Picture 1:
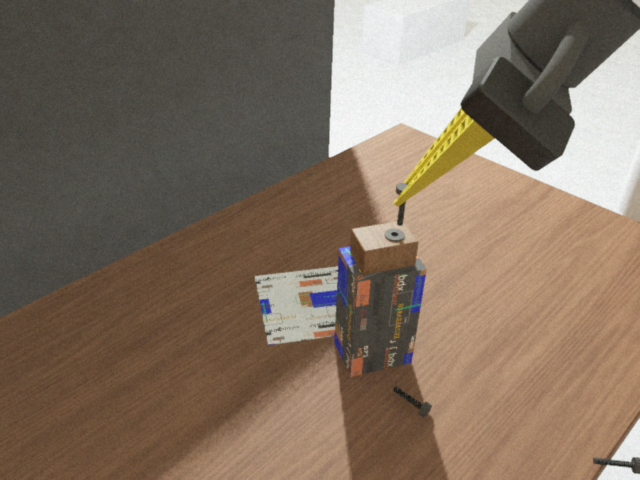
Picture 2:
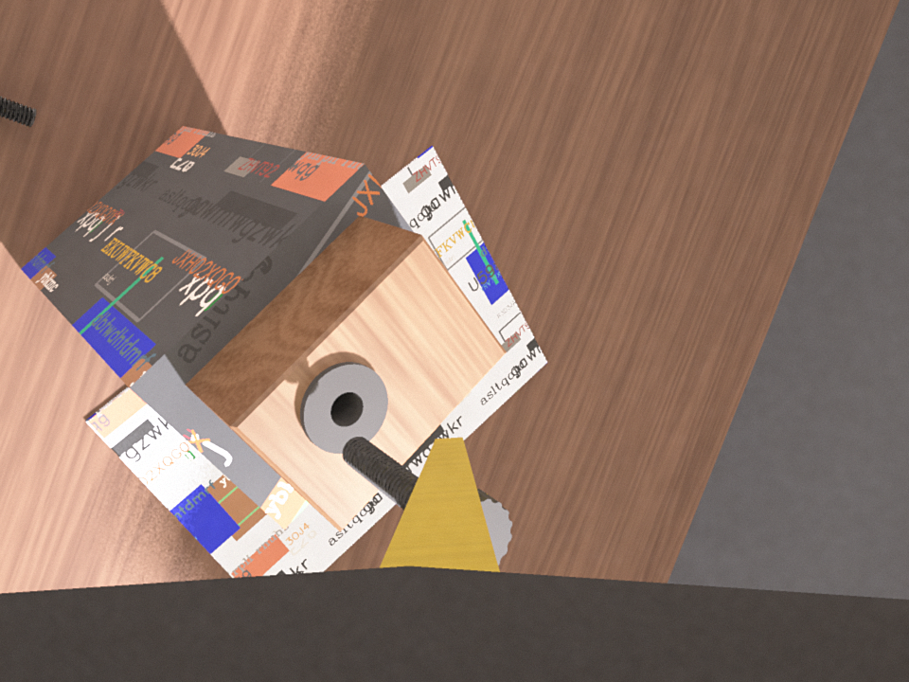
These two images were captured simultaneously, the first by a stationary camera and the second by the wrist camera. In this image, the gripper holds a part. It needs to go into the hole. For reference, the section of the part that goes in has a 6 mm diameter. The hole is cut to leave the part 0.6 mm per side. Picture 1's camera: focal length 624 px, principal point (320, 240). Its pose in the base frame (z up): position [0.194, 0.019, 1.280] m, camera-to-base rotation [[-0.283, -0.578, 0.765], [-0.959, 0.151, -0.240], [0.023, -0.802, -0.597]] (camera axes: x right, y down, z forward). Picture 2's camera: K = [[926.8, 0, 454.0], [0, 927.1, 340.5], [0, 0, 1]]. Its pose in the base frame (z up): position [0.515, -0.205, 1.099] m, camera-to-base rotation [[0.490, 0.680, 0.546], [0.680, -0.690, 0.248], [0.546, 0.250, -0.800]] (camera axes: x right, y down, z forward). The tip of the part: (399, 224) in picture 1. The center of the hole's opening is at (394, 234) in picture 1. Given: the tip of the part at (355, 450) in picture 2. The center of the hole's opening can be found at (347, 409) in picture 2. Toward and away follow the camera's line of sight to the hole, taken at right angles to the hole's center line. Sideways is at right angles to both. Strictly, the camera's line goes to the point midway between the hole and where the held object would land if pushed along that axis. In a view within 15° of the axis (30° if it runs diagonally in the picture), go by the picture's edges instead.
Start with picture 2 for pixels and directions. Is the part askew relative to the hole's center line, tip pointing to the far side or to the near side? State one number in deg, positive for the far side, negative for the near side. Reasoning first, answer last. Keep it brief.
If it were straight, the part would be seen about 35° from end-on
It's seen about 36° from end-on
Its back end leans 36 - 35 = 1° to the far side, so its tip points to the near side
Answer: -1
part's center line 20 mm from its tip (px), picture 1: (402, 205)
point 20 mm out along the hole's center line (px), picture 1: (396, 216)
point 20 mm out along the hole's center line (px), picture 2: (398, 444)
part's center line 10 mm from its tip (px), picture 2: (381, 470)
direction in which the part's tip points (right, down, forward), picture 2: [-0.55, -0.26, 0.79]
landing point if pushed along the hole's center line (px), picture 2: (335, 435)
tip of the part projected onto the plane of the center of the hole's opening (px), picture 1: (398, 231)
